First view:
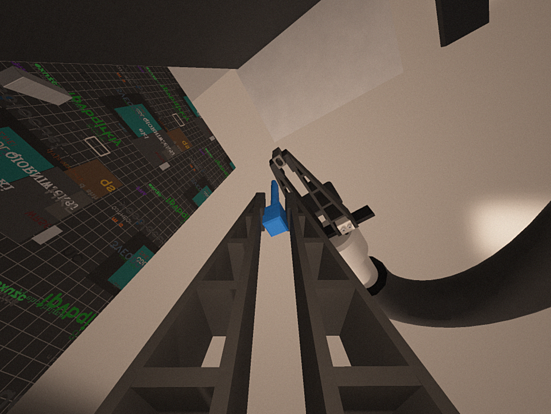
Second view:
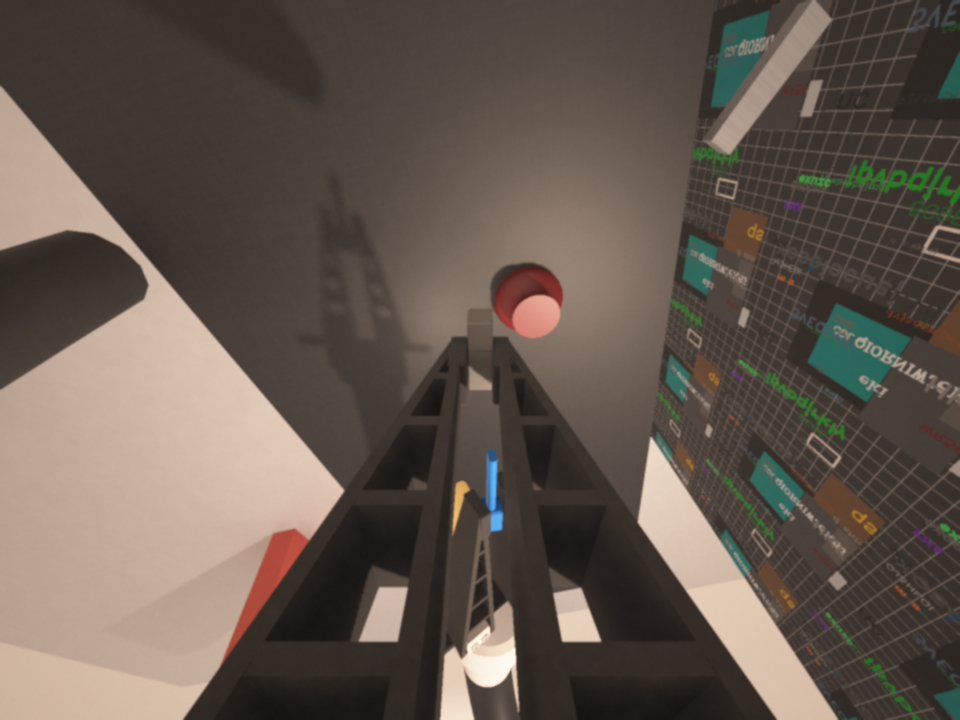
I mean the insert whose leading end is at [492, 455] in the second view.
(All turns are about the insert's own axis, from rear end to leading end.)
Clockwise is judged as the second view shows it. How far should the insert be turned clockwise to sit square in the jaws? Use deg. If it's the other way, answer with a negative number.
-27
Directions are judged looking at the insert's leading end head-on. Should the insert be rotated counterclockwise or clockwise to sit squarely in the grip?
Counterclockwise
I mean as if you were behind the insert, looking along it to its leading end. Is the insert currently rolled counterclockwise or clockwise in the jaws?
Counterclockwise
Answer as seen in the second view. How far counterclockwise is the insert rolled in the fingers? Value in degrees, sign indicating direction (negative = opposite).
-27
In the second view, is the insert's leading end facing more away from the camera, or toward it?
Toward
